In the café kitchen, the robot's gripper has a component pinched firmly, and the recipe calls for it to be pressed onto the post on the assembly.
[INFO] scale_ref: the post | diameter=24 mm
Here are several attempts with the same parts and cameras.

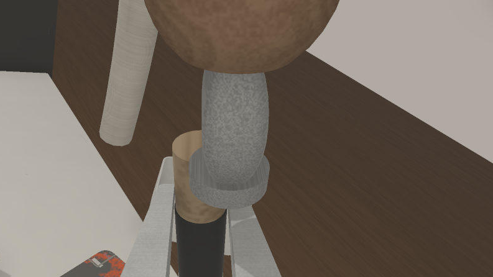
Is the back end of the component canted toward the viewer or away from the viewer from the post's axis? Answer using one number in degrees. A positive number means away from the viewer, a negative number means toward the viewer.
0
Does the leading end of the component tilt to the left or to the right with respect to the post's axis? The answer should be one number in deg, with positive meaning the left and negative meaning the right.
0
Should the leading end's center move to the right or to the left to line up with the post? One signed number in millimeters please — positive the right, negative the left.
-11.0
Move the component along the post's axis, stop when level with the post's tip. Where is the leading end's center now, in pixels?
(227, 182)
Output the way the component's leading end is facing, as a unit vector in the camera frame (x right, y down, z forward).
[0.00, 0.77, 0.64]

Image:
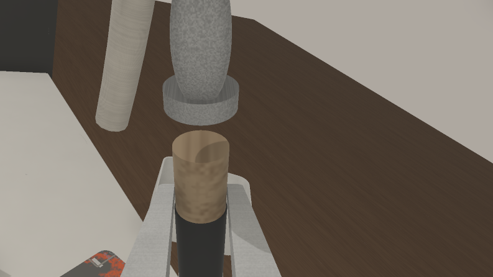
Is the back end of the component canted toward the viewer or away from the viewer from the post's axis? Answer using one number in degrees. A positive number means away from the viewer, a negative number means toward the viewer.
0
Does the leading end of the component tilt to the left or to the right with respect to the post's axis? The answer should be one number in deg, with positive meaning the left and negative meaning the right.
0
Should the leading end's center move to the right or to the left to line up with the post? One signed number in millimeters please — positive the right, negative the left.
0.0
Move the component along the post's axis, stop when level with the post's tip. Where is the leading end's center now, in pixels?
(200, 145)
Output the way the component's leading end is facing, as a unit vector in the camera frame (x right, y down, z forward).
[0.00, 0.77, 0.64]

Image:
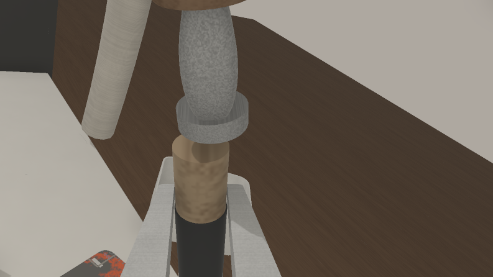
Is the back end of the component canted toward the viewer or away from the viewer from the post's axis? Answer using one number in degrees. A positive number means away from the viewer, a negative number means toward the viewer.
-2
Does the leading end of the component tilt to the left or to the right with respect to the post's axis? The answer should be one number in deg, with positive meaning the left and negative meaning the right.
-5
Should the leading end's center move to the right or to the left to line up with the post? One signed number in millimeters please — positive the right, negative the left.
-4.9
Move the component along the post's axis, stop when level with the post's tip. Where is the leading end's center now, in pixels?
(212, 142)
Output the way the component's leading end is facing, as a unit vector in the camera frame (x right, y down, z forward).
[0.08, 0.74, 0.66]

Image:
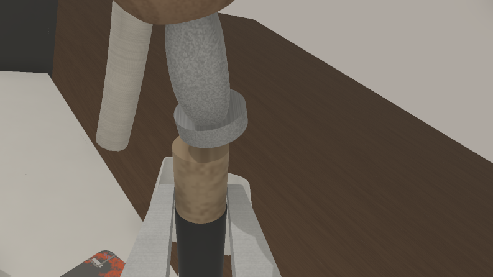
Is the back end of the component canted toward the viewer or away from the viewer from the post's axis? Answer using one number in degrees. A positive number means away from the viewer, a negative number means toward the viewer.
-5
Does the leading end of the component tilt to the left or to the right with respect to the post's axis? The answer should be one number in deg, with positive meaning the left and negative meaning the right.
-11
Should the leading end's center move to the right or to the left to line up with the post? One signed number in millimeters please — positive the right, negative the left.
-4.9
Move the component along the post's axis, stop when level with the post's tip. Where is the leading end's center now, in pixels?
(212, 143)
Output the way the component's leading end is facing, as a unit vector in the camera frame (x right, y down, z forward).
[0.19, 0.69, 0.69]
